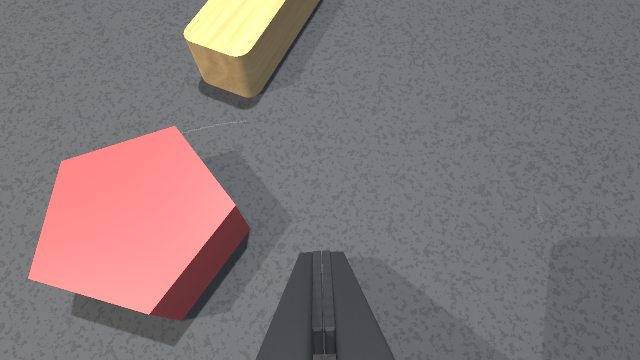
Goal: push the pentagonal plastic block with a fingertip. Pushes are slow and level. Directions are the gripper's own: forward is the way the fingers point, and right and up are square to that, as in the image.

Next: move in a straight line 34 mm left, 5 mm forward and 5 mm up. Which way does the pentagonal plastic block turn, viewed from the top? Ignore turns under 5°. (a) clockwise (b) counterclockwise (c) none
c
